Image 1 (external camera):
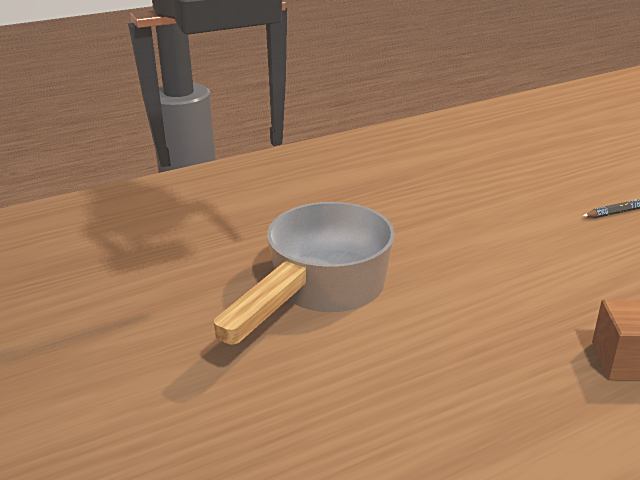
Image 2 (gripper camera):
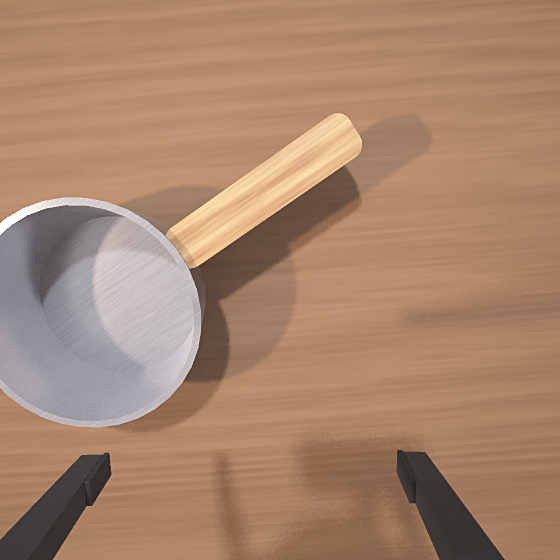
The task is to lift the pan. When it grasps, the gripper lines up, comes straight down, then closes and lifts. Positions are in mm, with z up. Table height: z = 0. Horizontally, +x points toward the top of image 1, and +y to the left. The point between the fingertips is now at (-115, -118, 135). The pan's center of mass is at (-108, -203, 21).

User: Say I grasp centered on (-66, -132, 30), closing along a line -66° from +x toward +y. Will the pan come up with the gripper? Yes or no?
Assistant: No
